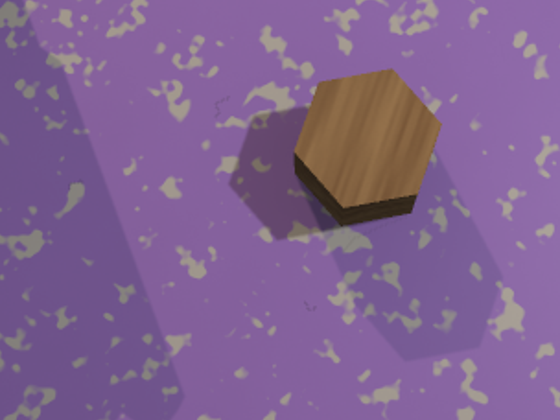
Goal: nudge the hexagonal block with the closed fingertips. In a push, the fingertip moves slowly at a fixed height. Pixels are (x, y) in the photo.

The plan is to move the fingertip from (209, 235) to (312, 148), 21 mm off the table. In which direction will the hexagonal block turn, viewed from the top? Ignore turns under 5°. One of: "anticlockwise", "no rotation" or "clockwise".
clockwise
